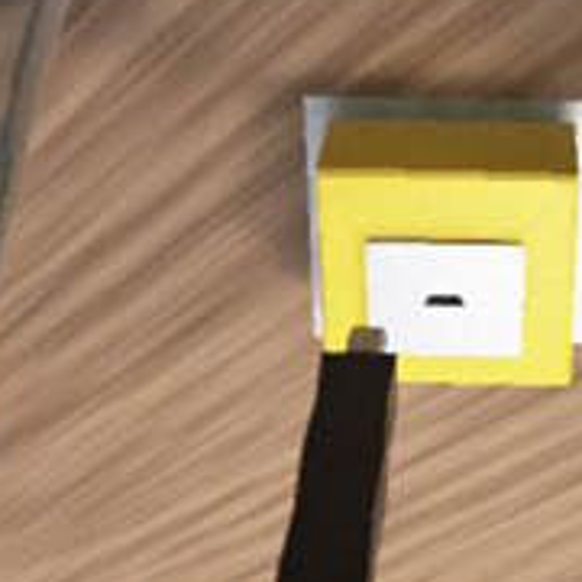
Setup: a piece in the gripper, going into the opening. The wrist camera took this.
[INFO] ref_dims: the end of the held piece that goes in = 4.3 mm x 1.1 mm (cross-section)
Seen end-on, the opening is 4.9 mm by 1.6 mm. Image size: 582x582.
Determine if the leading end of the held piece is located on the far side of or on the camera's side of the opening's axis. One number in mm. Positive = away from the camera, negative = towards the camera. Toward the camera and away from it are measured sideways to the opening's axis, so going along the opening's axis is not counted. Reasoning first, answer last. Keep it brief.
Leading end at (368, 329), opening at (444, 300)
Gap along the axis ≈ 19.2 mm
Pushed straight in, it lands at (382, 243)
Its miss has a component of 49.7 px towards the camera
Scale that way ≈ 7.49 px/mm
Offset = 49.7 / 7.49 = 6.6 mm
So: -6.6
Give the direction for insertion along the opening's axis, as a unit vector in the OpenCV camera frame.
[0.05, -0.53, 0.85]
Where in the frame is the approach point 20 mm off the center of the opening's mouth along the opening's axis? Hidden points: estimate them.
(436, 395)
